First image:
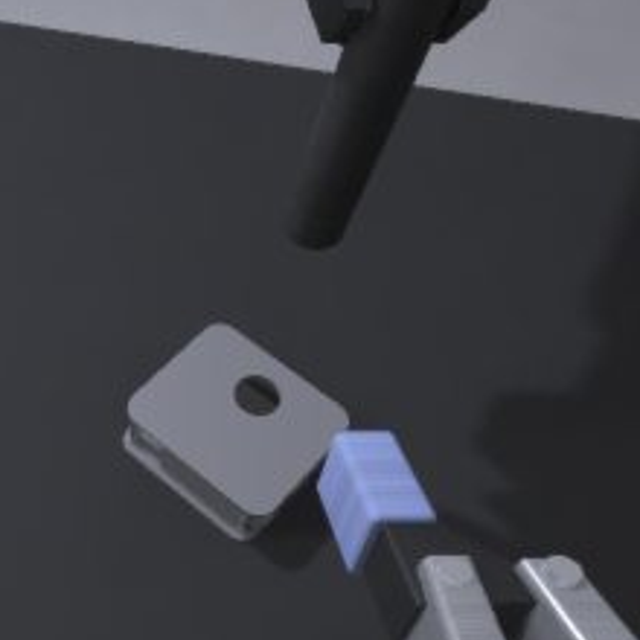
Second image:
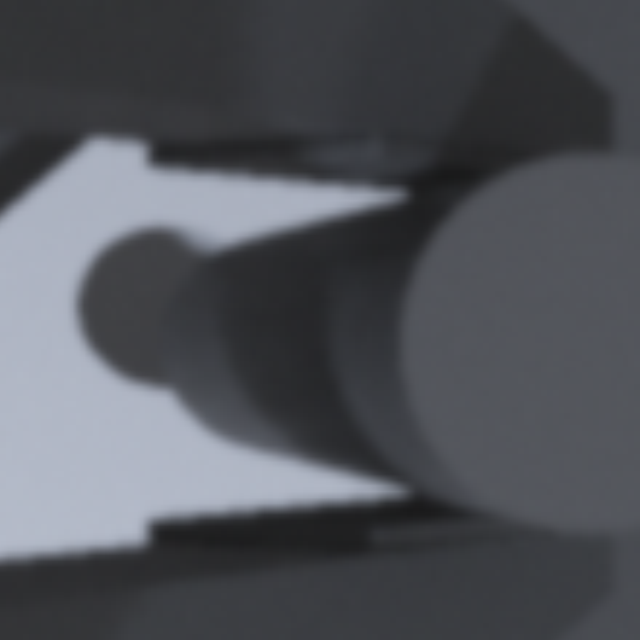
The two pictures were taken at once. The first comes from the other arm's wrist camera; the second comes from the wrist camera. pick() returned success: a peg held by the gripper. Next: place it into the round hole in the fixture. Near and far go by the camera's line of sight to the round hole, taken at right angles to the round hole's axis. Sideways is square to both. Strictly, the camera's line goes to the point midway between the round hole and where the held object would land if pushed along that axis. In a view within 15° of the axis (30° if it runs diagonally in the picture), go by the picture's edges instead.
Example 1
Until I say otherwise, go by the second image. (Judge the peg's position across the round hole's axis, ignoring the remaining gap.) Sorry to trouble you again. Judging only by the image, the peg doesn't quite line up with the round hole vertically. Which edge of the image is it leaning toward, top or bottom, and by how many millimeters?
Bottom, 4 mm

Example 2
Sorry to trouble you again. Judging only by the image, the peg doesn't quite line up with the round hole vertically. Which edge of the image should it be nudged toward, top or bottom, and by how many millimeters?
Top, 4 mm

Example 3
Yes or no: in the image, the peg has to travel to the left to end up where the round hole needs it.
No

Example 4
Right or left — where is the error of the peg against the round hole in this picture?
Left

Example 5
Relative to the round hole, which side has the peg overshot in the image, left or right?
Left
